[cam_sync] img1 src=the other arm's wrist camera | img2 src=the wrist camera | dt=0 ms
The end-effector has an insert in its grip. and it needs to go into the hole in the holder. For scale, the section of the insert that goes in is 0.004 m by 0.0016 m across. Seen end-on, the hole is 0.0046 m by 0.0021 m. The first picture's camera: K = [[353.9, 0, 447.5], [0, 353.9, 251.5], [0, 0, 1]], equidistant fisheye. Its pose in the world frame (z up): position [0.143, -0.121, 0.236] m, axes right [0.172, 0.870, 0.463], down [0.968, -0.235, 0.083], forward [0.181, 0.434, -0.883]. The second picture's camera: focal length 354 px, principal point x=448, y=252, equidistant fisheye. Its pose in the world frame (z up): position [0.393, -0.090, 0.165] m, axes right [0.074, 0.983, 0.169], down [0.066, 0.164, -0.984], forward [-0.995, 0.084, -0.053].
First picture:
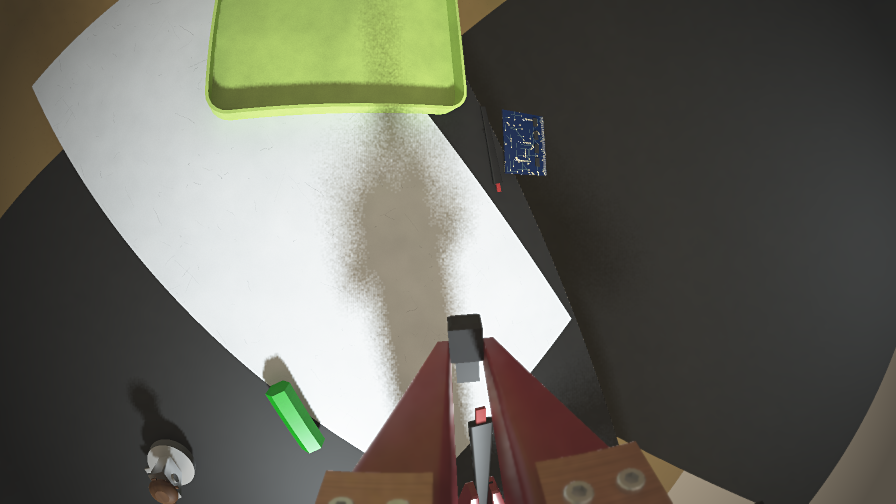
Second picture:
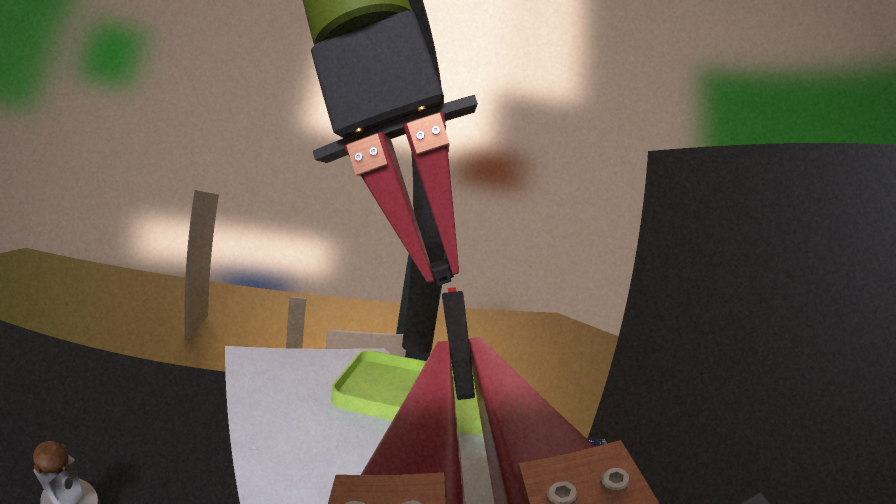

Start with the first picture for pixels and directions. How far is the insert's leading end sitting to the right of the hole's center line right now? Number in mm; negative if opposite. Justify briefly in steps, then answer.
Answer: Tip at x=480, y=408, hole at x=468, y=377
Gap along the axis ≈ 16.5 mm
Pushed straight in, it lands at x=479, y=375
Its miss has a component of 11.1 px to the right
Scale that way ≈ 2.89 px/mm
Offset = 11.1 / 2.89 = 3.8 mm
So: 3.8
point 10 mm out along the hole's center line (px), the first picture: x=469, y=397
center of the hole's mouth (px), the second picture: x=443, y=279
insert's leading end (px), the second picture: x=451, y=288
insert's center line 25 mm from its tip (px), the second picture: x=454, y=310
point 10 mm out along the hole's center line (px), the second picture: x=443, y=285
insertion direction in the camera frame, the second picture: [-0.04, -0.26, 0.97]
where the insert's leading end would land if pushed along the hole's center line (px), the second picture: x=450, y=277

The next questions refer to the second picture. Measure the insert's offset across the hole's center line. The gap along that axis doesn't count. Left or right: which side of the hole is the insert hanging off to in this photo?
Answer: right

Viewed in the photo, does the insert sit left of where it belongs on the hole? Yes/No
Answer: No
